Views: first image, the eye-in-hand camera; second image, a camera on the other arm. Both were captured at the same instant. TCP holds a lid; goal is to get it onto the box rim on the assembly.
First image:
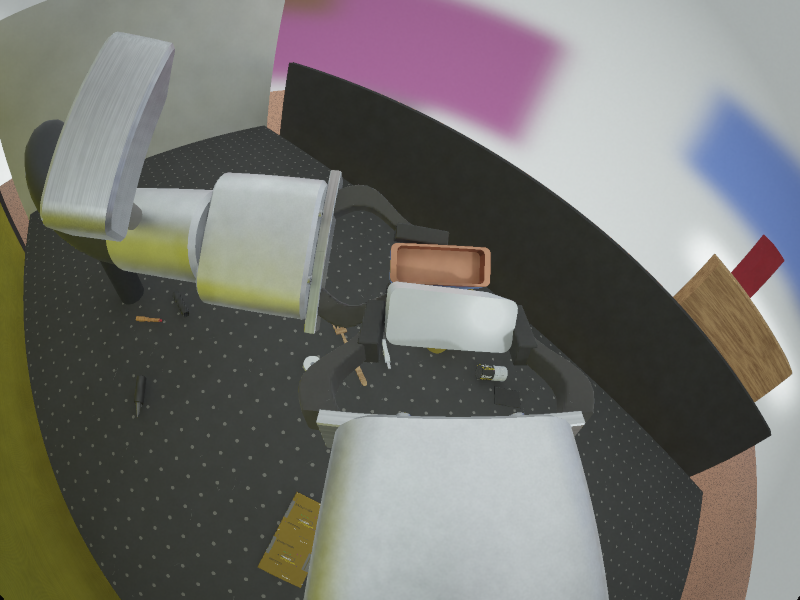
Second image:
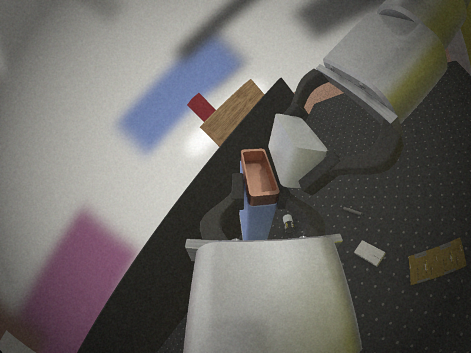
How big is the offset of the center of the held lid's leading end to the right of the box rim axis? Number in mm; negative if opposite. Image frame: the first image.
-1

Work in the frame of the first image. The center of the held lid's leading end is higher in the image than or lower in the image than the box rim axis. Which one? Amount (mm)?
23 mm lower

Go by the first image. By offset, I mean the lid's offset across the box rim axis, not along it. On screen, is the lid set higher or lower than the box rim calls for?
lower

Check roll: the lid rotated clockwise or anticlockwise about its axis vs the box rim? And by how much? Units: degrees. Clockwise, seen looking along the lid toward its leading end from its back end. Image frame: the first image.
4° clockwise

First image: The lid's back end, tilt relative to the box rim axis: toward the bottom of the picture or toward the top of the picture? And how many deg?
7° down

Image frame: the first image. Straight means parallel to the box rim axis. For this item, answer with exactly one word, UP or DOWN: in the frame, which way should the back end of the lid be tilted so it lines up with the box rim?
UP

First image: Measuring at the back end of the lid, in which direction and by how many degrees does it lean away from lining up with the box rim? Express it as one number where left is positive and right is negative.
-4°

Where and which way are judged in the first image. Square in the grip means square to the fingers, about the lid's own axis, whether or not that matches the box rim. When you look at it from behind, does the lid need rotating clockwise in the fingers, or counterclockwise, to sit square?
counterclockwise

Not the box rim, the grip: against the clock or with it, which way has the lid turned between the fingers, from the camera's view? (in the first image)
with

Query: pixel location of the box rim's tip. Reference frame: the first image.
(441, 264)

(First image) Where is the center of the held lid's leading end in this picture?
(440, 309)

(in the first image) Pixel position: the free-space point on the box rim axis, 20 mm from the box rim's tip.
(447, 260)

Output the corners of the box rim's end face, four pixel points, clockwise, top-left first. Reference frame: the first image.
(391, 242), (490, 247), (489, 286), (389, 282)

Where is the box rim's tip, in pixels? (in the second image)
(258, 168)

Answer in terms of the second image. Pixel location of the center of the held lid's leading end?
(287, 163)

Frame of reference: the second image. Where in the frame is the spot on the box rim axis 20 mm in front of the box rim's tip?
(260, 147)

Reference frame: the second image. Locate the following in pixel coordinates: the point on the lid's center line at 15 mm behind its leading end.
(293, 147)

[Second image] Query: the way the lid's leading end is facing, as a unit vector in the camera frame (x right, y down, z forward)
[-0.11, 0.78, 0.62]

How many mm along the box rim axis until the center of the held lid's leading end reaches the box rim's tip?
3 mm

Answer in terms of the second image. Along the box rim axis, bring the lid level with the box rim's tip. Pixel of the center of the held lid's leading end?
(287, 167)

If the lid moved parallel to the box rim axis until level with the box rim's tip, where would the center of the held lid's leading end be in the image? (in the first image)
(439, 309)

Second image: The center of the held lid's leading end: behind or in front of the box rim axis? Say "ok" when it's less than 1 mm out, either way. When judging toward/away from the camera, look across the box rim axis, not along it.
behind
